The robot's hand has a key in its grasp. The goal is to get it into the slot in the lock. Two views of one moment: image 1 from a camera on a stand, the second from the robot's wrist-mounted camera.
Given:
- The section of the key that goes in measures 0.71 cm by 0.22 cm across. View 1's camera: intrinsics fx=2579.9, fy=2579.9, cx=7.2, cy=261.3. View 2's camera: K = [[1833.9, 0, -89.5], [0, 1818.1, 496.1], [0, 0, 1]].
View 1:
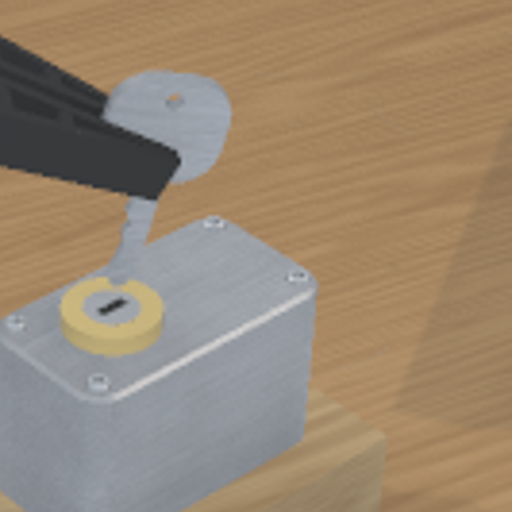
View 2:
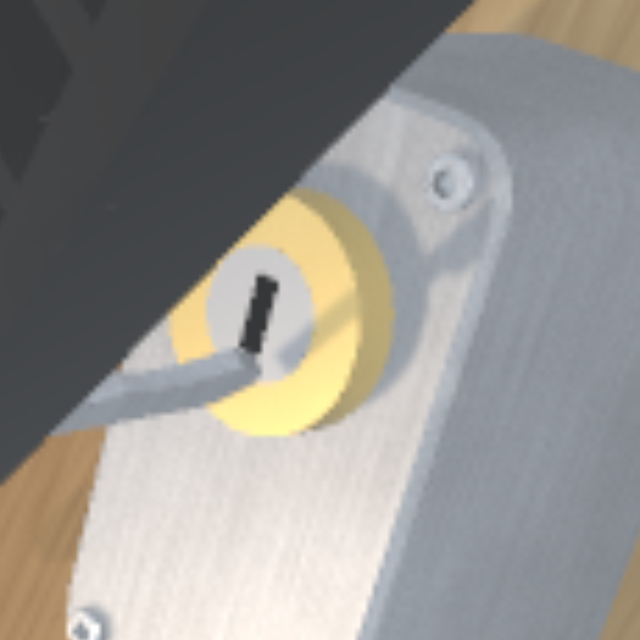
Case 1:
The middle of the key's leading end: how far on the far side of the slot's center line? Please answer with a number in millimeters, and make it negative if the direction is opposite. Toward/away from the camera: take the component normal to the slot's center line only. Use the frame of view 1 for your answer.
5.0
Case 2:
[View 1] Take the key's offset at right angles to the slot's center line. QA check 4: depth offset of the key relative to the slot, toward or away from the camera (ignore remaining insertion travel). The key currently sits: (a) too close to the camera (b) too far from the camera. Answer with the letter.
b
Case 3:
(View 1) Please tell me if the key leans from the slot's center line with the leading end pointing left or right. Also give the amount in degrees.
Left, 12°
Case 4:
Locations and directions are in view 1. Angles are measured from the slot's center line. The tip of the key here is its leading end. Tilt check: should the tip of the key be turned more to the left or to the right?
right
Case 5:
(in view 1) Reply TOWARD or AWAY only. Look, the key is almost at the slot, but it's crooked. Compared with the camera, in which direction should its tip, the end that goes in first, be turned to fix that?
TOWARD
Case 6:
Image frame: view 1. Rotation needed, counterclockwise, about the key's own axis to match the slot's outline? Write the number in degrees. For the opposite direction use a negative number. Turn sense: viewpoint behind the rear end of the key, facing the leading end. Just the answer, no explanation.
32
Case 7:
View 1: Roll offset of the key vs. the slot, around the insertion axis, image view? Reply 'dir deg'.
cw 32
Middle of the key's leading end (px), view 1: (114, 283)
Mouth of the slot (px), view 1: (111, 307)
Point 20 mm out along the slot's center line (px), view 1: (114, 234)
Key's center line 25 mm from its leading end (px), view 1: (142, 196)
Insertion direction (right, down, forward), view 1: [0.00, 0.81, 0.58]
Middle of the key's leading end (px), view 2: (252, 369)
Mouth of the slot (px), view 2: (259, 314)
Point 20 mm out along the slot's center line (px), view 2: (102, 336)
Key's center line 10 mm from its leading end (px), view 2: (160, 386)
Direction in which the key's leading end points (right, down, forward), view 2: [0.89, -0.18, 0.41]
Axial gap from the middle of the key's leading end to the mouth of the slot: 3.1 mm
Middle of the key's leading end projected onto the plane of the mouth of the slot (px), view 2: (275, 365)
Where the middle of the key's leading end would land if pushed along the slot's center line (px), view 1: (114, 293)
